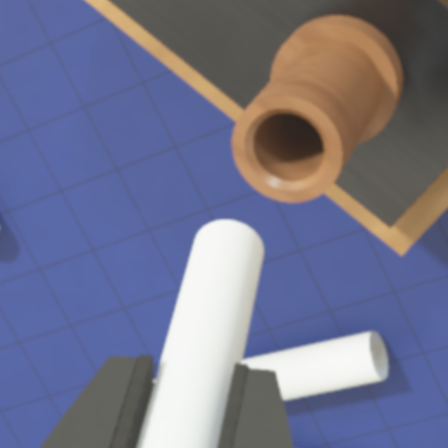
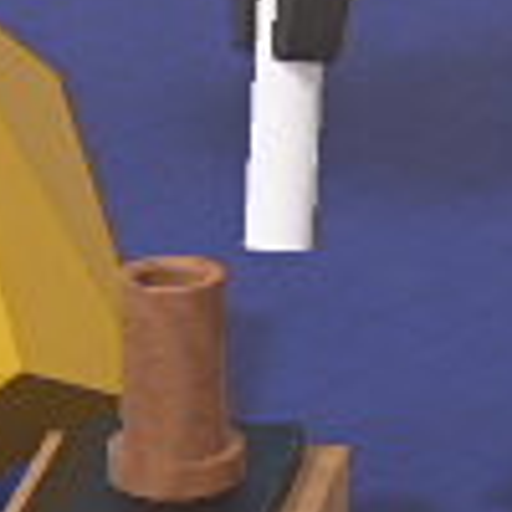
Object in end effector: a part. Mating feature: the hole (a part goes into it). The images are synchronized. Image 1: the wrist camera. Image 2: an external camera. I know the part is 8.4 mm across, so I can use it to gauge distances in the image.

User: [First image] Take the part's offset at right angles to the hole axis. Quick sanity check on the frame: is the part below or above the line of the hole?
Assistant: Below
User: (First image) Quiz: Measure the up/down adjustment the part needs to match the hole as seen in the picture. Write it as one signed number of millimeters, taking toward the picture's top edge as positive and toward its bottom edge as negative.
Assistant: +12.3 mm
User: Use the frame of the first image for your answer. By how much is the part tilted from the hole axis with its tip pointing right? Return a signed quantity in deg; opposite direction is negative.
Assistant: -9
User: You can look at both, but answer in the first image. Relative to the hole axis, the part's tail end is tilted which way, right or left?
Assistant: right
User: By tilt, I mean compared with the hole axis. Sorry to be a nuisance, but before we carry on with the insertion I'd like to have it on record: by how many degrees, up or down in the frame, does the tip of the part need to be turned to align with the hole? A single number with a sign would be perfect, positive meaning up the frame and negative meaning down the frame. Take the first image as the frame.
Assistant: -10°
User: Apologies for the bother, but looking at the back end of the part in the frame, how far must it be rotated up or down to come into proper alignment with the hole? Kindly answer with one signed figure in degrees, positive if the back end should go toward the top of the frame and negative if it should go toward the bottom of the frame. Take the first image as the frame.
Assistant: +10°
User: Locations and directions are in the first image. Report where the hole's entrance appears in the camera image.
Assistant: (286, 149)
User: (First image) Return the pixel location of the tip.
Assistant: (229, 248)
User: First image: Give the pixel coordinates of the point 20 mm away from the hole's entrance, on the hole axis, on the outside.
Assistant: (234, 220)
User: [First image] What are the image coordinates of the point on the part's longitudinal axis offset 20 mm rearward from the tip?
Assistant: (201, 362)
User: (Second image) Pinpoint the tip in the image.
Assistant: (277, 247)
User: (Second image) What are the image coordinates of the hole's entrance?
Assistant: (169, 273)
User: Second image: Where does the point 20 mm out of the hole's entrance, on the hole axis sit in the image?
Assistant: (164, 124)
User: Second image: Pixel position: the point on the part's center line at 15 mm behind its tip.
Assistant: (285, 129)
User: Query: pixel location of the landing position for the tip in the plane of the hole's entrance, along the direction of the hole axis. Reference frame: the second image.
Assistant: (278, 271)
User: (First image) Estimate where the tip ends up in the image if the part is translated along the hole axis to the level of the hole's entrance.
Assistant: (237, 236)
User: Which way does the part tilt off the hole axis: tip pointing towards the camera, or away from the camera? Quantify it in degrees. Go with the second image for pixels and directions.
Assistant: 13 degrees towards
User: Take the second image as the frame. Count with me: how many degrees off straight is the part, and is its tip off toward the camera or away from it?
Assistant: 13 degrees, toward the camera.
